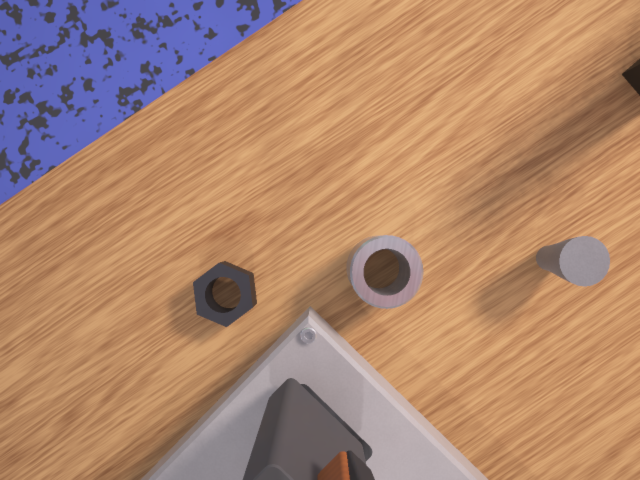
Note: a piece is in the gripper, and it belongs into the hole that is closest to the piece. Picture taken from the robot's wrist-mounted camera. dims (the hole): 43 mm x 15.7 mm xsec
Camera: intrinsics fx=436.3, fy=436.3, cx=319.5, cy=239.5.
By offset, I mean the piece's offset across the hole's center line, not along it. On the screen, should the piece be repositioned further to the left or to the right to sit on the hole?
It should be repositioned further to the right.

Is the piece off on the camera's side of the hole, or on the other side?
the camera's side

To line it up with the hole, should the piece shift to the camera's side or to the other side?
the other side
